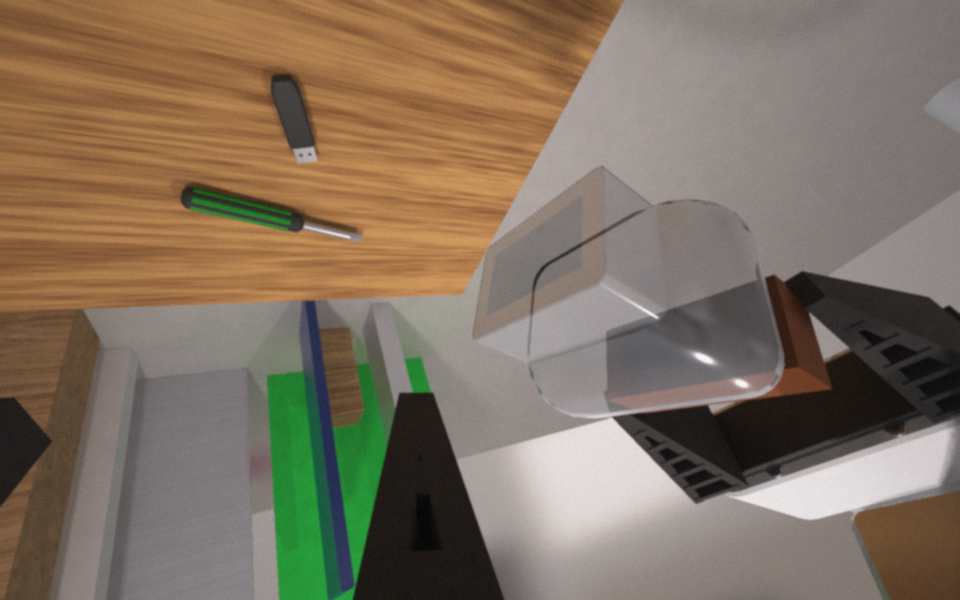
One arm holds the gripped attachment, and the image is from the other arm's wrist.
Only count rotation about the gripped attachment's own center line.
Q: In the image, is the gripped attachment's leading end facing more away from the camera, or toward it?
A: toward
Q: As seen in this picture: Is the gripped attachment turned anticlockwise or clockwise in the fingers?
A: clockwise
